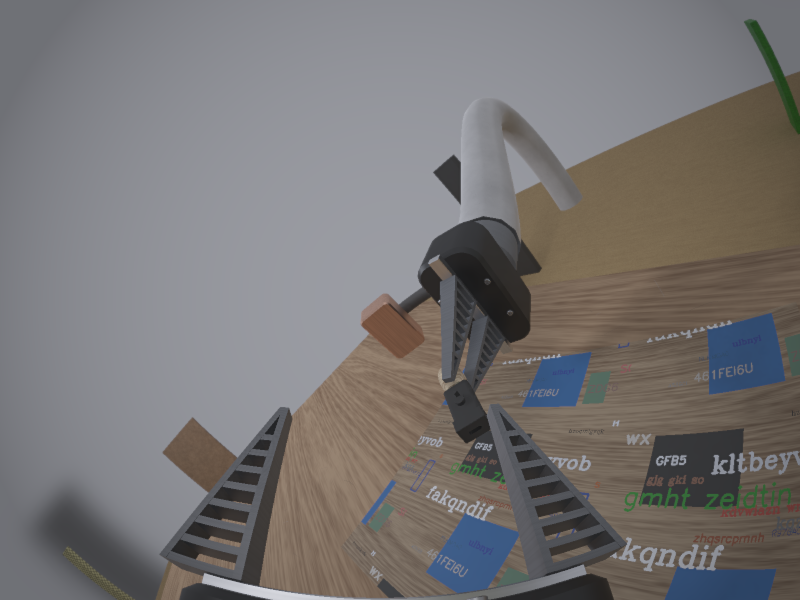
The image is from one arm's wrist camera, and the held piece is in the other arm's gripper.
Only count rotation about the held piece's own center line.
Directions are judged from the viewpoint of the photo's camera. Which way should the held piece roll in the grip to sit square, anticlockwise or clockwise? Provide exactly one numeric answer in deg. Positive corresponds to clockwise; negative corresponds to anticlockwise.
-6
